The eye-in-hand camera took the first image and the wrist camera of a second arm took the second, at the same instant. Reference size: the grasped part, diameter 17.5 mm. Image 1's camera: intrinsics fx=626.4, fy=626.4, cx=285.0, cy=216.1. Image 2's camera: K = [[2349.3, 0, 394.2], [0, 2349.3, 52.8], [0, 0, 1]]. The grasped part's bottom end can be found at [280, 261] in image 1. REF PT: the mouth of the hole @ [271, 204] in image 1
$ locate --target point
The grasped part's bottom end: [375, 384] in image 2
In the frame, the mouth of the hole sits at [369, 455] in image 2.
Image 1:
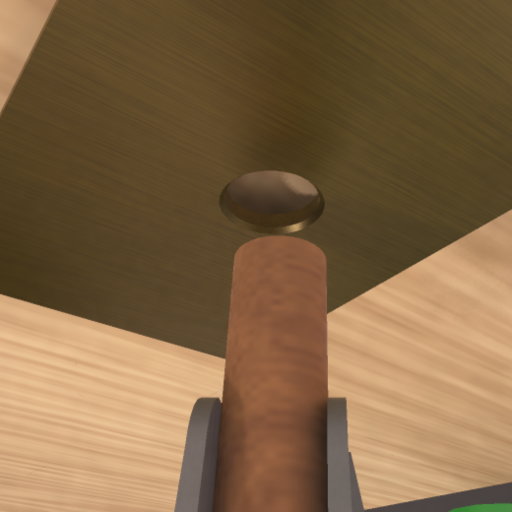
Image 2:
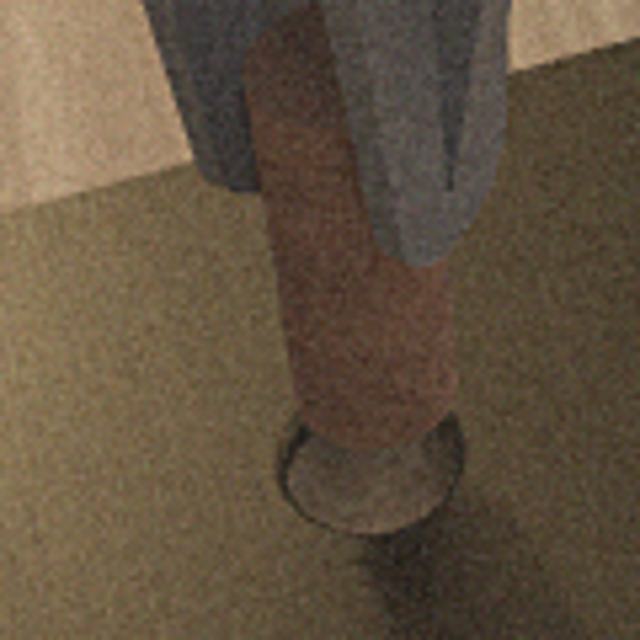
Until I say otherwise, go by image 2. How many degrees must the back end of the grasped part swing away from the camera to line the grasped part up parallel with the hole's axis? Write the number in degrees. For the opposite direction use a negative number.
0
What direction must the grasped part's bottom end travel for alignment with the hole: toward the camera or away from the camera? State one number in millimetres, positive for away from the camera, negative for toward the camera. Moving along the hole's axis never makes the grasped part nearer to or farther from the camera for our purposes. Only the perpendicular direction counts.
1.2
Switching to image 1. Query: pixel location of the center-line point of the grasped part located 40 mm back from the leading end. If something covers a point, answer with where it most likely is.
[272, 483]
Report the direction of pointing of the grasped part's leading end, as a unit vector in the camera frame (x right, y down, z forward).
[0.03, -0.81, 0.58]
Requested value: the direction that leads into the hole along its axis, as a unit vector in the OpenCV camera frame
[0.02, -0.81, 0.58]
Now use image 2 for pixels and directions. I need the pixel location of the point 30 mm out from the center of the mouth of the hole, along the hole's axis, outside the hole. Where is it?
[347, 274]
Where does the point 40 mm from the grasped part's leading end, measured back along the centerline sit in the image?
[342, 115]
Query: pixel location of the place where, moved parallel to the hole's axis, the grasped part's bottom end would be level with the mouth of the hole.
[384, 462]
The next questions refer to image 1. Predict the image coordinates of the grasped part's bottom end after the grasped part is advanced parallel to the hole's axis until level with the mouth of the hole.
[281, 204]
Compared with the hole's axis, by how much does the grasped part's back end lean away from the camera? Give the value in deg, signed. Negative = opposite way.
0
